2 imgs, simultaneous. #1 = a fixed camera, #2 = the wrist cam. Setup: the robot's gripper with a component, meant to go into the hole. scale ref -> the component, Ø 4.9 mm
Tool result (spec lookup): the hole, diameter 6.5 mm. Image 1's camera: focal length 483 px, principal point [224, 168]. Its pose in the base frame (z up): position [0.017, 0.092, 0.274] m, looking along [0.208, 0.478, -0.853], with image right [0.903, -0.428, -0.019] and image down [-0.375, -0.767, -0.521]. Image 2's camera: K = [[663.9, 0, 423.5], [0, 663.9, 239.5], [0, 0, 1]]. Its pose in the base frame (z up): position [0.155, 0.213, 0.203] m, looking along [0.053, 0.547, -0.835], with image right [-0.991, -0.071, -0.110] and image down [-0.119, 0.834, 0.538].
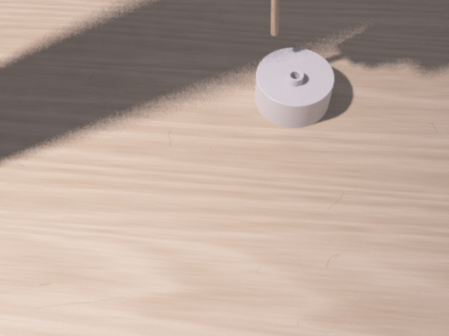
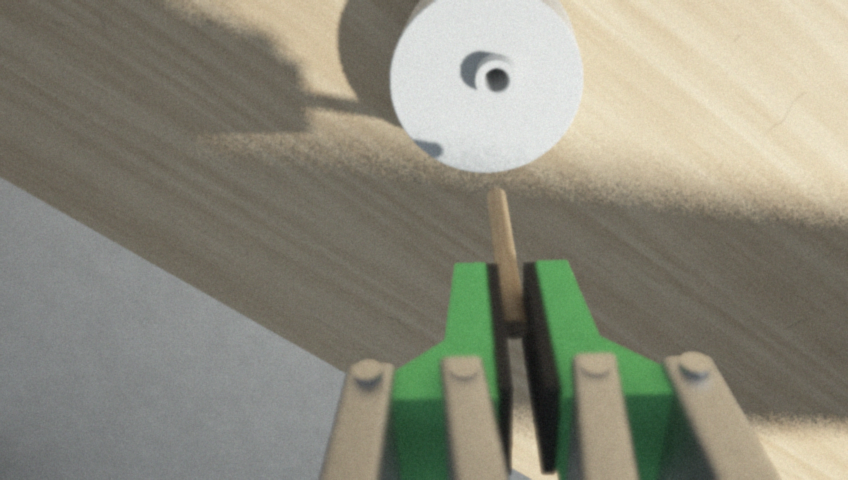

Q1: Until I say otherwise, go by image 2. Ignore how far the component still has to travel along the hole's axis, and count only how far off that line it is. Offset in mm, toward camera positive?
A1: -25.4 mm
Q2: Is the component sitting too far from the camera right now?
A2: Yes
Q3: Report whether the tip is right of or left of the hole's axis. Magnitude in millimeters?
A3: 1.5 mm right
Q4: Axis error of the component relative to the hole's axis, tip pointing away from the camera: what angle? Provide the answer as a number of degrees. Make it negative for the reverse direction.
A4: 1
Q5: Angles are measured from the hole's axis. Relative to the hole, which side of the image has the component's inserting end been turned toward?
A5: Left
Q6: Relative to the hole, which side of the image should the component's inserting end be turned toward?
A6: Right
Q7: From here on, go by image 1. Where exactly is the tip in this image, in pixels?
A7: [274, 33]
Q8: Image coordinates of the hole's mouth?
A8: [295, 74]
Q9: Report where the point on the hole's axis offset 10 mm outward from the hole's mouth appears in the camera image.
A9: [297, 64]
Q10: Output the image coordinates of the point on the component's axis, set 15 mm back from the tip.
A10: [274, 16]
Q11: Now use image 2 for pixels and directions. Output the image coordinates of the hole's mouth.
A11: [496, 80]
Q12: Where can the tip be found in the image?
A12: [496, 196]
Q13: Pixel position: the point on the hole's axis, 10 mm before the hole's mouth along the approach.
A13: [495, 94]
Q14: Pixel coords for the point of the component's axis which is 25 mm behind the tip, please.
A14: [503, 246]
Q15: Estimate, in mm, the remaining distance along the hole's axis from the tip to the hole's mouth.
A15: 17.2 mm
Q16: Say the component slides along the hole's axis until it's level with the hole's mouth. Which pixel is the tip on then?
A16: [497, 167]
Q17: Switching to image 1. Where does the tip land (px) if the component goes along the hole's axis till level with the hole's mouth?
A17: [272, 52]
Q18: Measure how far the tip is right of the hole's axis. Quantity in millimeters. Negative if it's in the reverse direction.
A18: -17.2
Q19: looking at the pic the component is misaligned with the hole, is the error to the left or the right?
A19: to the left
